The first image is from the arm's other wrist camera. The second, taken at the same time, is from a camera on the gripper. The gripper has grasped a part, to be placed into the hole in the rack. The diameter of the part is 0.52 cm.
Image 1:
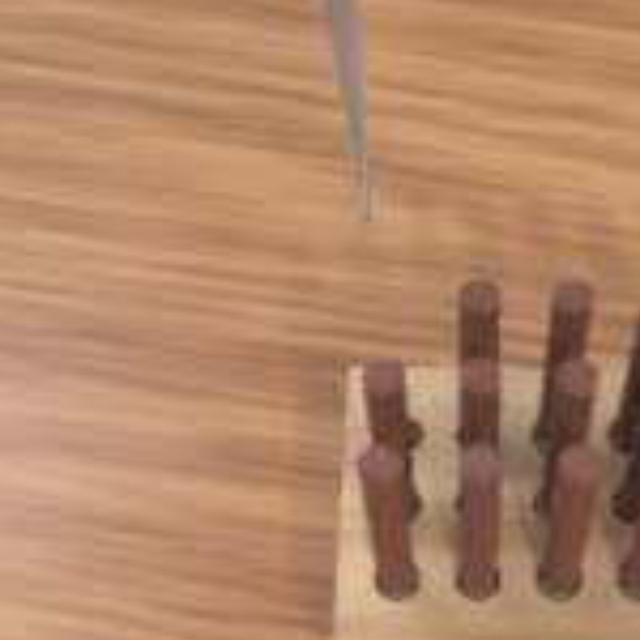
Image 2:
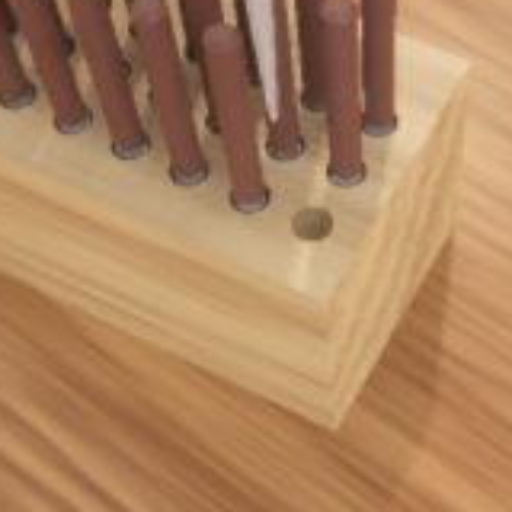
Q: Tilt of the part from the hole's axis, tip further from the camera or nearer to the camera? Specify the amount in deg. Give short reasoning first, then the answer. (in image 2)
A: If it were straight, the part would be seen about 39° from end-on
It's seen about 38° from end-on
Its tail end leans 39 - 38 = 1° nearer to the camera, so its tip points further from the camera
Answer: 1° further

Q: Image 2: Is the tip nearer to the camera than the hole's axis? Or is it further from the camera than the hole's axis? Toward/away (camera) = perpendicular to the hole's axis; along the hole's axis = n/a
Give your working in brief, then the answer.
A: Image 2: tip at (273, 117), hole at (312, 223)
Image 1: tip at (369, 219), hole at (401, 434)
Let g be the gap along the axis, d the offset away from image 2's camera, and s the offset to the right in image 2
s ≈ -3.8 mm
In image 2 it looks 13.7 mm out along the axis: 0.55 g + 0.83 d + 0.02 s = 13.7
In image 1 it looks 27.5 mm out along the axis: 0.47 g - 0.78 d - 0.41 s = 27.5
Solving: g = 39.4 mm, d = -9.5 mm
Answer: nearer

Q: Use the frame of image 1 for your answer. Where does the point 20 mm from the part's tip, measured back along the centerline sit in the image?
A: (355, 105)

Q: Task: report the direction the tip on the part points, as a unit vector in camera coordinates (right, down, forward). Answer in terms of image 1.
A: [0.01, 0.48, 0.88]

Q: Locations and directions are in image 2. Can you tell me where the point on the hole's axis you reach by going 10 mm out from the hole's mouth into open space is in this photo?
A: (308, 187)

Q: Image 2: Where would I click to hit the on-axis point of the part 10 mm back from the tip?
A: (266, 65)

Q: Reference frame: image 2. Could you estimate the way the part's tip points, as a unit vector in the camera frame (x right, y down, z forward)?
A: [0.01, 0.48, 0.88]

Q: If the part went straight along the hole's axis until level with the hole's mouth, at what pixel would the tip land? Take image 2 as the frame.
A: (294, 277)

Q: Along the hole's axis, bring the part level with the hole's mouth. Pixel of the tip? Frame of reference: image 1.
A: (388, 377)

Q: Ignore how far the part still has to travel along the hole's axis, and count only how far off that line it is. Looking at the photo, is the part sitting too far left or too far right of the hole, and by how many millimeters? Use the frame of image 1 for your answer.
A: Too far left, 1.0 mm

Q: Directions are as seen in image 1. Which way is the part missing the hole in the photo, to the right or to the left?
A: It's missing it to the left.

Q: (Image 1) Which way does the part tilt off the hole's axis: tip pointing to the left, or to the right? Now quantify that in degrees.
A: 0°
